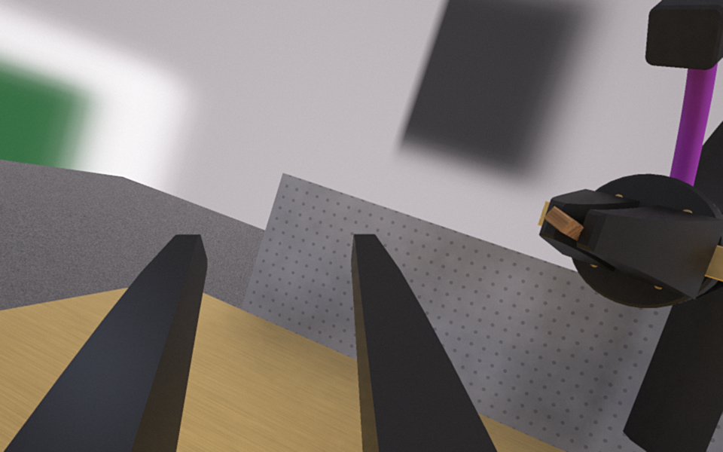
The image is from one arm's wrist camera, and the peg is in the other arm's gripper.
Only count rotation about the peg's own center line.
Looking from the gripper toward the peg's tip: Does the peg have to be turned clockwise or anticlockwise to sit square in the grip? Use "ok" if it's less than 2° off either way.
clockwise
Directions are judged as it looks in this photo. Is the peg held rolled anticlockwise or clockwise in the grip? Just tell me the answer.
clockwise
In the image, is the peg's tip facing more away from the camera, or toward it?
toward
